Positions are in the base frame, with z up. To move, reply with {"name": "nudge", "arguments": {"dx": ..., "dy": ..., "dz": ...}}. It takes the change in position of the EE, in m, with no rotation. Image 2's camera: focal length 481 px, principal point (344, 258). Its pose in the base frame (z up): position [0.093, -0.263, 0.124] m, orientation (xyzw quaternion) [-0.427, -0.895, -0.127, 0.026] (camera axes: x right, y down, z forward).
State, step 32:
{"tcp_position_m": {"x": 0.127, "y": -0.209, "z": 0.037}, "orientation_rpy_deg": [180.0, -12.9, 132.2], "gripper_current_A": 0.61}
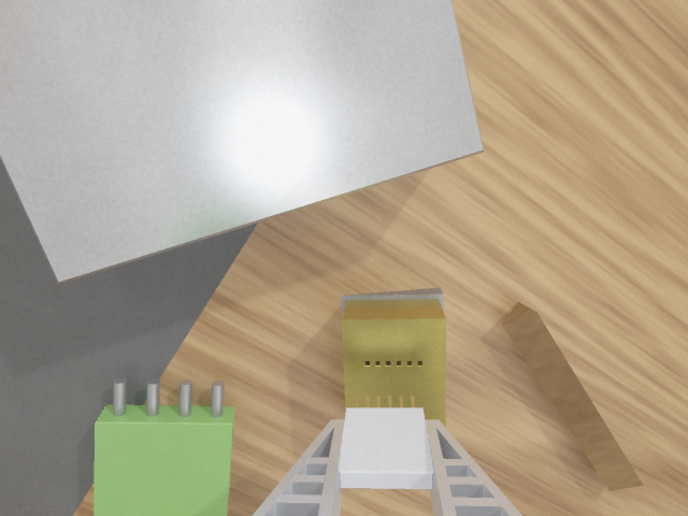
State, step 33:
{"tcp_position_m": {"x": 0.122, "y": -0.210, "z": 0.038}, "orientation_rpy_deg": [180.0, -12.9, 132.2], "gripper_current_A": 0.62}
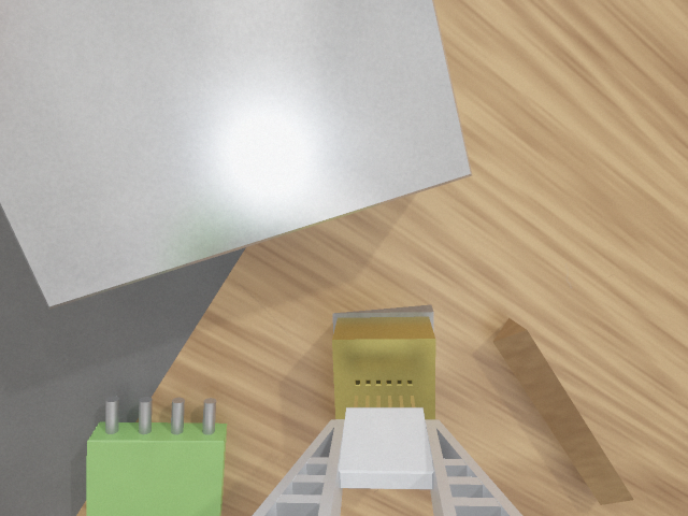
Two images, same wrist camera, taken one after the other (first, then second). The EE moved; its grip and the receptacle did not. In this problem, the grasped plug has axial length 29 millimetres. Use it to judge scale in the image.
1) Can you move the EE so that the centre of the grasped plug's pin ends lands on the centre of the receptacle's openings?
{"name": "nudge", "arguments": {"dx": -0.001, "dy": 0.001, "dz": -0.007}}

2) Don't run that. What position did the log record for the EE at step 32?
{"x": 0.127, "y": -0.209, "z": 0.037}

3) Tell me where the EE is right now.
{"x": 0.122, "y": -0.210, "z": 0.038}
